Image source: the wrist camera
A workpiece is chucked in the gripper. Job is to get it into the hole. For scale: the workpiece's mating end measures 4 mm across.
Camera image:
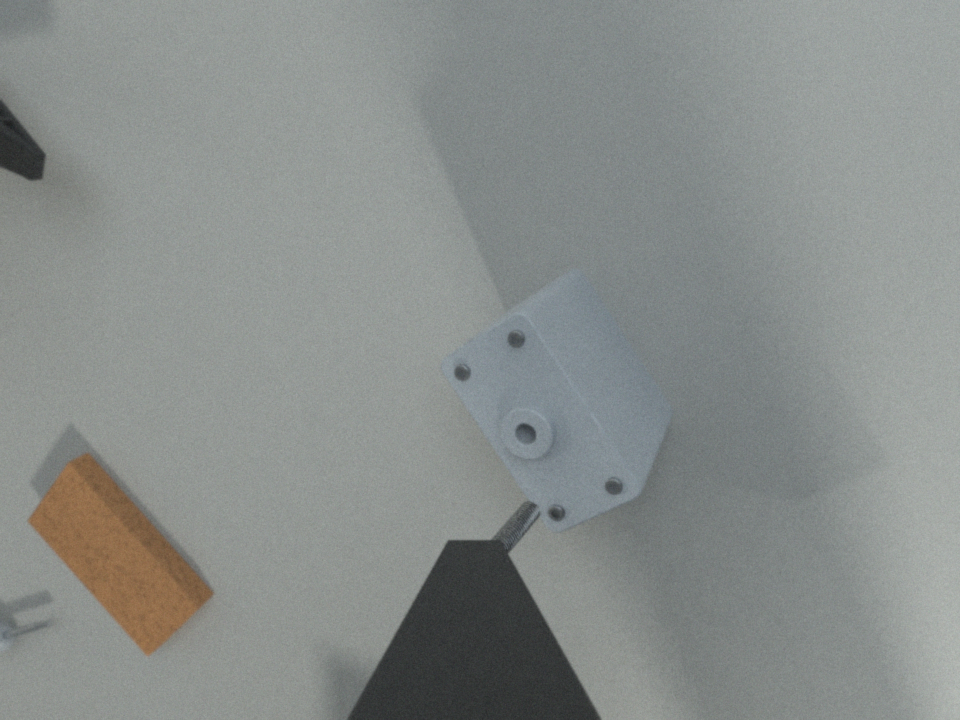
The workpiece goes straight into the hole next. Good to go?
No. Tilt the workpiece's back end 7.2° right and 3.6° toward the top of the picture, pivoting on its tip. Move the workpiece 14.6 mm left and 4.2 mm toward the bottom of the picture. Then guide it straight in.

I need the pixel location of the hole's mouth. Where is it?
(525, 434)

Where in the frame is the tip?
(531, 509)

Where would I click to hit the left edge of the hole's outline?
(514, 433)

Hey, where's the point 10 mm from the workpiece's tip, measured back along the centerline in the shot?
(507, 537)

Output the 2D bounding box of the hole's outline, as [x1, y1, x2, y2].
[514, 424, 535, 445]

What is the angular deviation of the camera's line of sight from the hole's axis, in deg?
30.2

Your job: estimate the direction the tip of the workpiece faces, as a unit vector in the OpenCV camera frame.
[0.49, -0.35, 0.80]

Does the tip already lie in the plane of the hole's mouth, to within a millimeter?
no

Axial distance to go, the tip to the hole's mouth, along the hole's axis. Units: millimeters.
40.2 mm

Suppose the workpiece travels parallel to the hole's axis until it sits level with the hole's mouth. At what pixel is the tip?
(584, 428)

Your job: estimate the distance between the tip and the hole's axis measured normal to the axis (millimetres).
15.2
